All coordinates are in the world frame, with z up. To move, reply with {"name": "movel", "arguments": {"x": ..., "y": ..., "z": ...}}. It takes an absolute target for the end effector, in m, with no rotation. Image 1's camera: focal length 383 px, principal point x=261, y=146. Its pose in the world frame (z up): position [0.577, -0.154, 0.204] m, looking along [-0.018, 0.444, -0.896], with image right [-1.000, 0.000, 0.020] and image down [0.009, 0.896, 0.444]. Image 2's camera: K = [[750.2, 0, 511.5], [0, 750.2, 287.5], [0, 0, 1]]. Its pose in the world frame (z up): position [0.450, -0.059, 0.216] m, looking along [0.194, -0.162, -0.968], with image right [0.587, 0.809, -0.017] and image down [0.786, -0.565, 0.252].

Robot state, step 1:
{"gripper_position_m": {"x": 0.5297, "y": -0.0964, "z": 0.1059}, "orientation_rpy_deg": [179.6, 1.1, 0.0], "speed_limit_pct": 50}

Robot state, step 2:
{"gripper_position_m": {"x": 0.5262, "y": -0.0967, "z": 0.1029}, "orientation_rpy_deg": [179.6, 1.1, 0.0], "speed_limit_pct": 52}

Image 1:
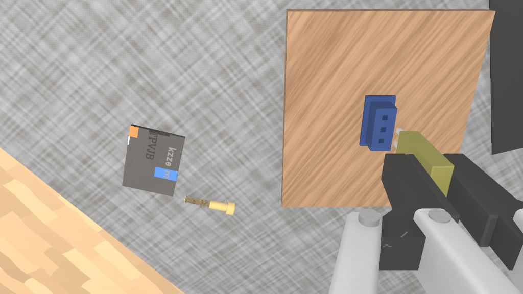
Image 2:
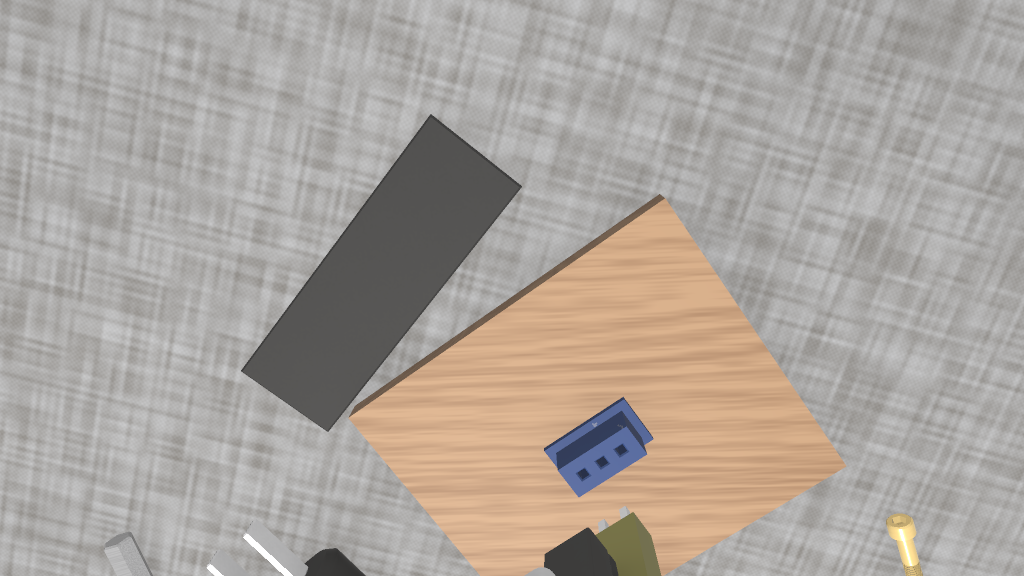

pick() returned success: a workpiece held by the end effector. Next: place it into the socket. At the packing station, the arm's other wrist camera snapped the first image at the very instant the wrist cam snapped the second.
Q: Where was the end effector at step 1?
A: {"x": 0.5297, "y": -0.0964, "z": 0.1059}
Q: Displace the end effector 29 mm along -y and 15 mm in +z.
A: {"name": "movel", "arguments": {"x": 0.5262, "y": -0.1257, "z": 0.1179}}
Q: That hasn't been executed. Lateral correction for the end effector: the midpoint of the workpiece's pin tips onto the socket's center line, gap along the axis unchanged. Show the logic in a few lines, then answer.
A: Now at {"x": 0.5262, "y": -0.0967, "z": 0.1029}
Move by {"x": -0.0018, "y": 0.0033, "z": 0.0000}
x: 0.5262 - 0.0018 = 0.5244
y: -0.0967 + 0.0033 = -0.0934
z: 0.1029 + 0.0000 = 0.1029
Final answer: {"name": "movel", "arguments": {"x": 0.5244, "y": -0.0934, "z": 0.1029}}
